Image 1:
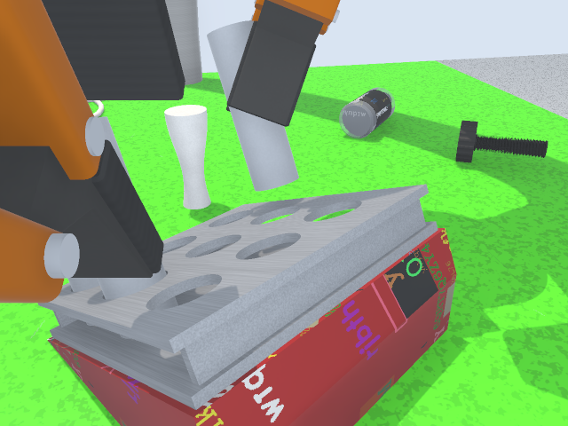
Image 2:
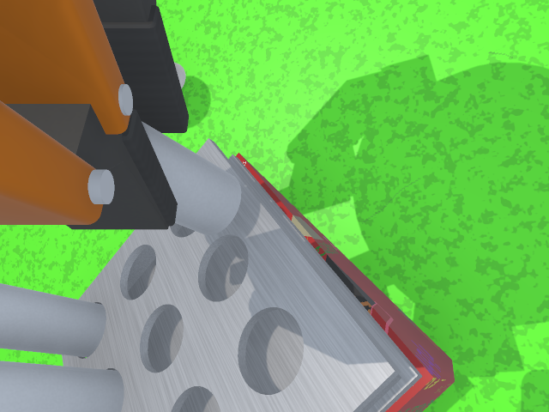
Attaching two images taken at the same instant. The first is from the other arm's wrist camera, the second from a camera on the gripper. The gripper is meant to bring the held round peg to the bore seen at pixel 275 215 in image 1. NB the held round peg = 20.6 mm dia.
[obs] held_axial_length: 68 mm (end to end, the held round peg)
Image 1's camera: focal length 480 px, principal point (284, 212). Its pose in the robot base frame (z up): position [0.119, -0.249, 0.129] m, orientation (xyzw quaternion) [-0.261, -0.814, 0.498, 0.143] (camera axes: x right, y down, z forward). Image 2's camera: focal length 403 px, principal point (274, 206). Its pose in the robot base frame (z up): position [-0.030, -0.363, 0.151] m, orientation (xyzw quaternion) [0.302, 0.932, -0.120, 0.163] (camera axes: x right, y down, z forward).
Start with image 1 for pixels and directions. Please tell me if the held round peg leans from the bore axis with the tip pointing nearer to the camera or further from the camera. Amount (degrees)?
Further, 1.8°
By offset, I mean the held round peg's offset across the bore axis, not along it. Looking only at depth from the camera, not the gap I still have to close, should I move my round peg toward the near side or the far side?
Toward the near side.
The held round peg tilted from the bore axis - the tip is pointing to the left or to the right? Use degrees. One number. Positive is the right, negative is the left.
-0.8
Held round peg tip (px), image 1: (276, 183)
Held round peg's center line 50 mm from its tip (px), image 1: (243, 71)
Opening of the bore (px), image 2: (222, 267)
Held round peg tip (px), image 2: (216, 203)
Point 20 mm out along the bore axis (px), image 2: (173, 249)
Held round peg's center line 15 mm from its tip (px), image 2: (179, 185)
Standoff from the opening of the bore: 0.0101 m
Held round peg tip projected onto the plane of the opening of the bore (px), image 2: (237, 215)
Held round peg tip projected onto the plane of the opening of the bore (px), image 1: (283, 204)
